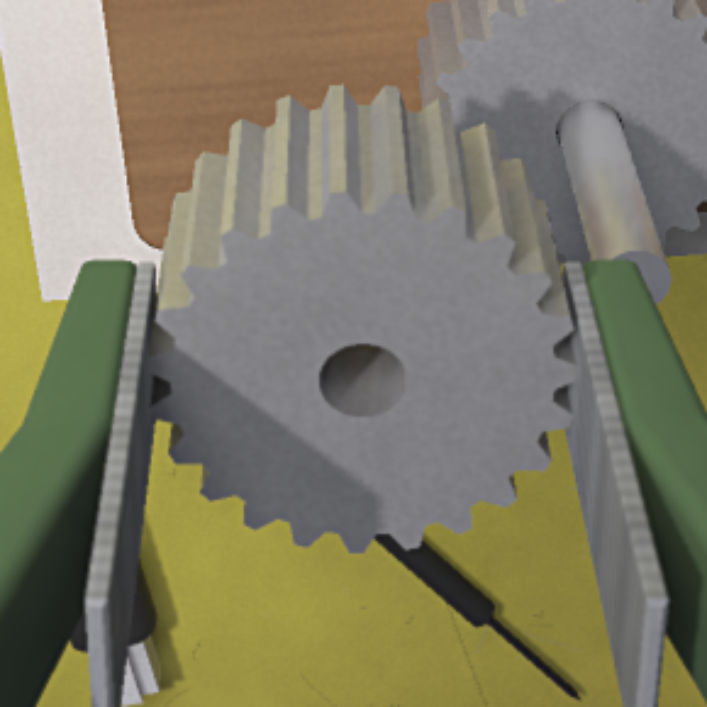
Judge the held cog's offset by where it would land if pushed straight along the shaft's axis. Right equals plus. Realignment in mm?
24.2 mm

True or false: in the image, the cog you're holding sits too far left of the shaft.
True

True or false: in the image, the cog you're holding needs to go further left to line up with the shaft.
False

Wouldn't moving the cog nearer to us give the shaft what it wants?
No
